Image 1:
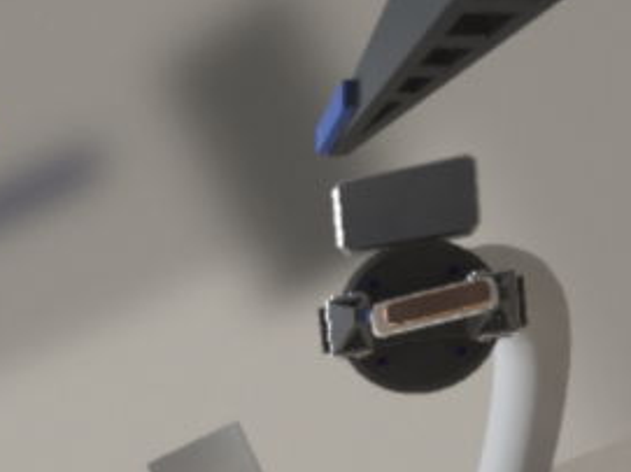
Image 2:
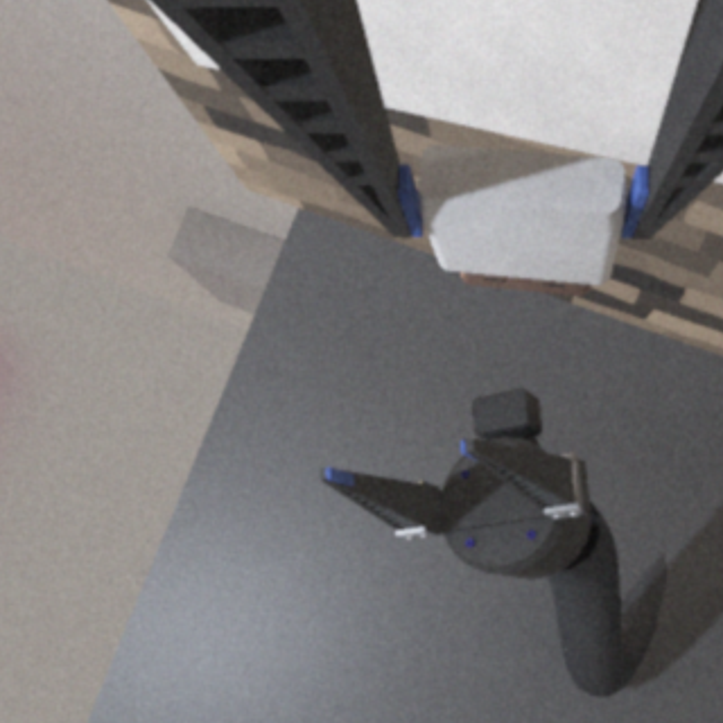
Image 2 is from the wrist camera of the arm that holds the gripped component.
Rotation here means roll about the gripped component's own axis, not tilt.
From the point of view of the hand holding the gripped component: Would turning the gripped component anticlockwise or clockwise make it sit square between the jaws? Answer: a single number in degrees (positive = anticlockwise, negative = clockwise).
6
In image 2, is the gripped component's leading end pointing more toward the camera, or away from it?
away
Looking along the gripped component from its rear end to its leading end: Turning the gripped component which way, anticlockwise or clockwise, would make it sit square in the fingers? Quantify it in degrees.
anticlockwise, 6°
